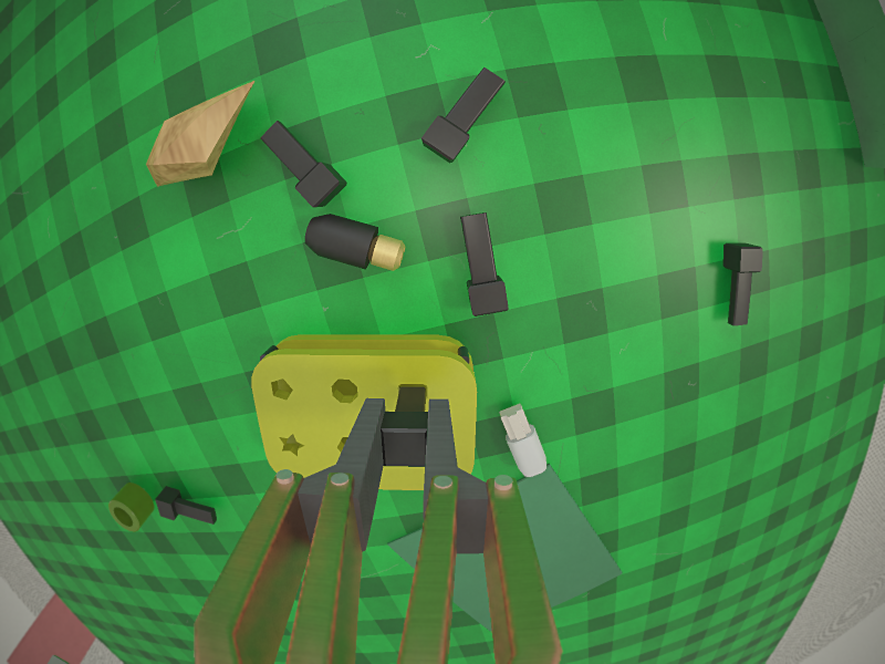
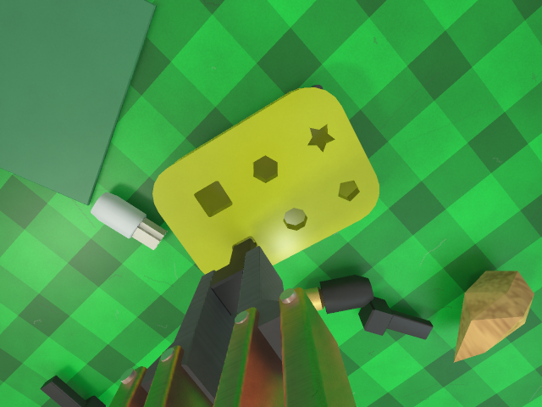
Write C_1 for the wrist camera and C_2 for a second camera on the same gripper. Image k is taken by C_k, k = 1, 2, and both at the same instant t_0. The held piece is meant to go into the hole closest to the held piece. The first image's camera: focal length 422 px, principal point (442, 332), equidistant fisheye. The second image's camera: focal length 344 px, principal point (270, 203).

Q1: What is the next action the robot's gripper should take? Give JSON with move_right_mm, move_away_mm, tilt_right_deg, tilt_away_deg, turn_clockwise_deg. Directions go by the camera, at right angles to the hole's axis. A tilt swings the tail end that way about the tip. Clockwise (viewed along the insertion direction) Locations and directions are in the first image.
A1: {"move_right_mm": -0.1, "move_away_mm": 0.0, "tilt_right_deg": 0, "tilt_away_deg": 0, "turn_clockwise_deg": 0}
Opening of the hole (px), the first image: (412, 392)
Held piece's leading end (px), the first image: (412, 393)
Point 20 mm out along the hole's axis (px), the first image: (409, 414)
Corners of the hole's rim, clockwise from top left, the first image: (399, 385), (426, 385), (426, 399), (399, 399)
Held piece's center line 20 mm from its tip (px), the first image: (409, 416)
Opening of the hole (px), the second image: (244, 246)
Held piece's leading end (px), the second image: (244, 247)
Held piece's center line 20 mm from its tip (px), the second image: (241, 266)
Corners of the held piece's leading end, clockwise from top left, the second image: (232, 247), (250, 237), (257, 247), (238, 257)
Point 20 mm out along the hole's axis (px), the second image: (241, 264)
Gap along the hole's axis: 1 mm
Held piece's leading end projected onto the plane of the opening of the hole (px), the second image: (244, 246)
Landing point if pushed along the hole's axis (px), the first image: (413, 392)
